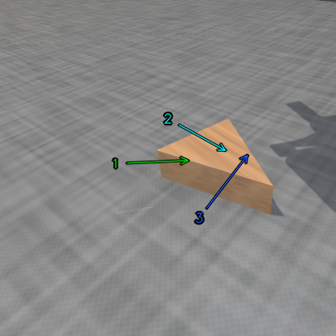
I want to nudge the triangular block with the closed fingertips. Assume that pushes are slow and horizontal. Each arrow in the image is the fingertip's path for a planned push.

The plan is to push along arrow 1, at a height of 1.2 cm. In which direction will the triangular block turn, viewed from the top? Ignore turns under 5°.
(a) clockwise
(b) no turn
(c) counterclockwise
b
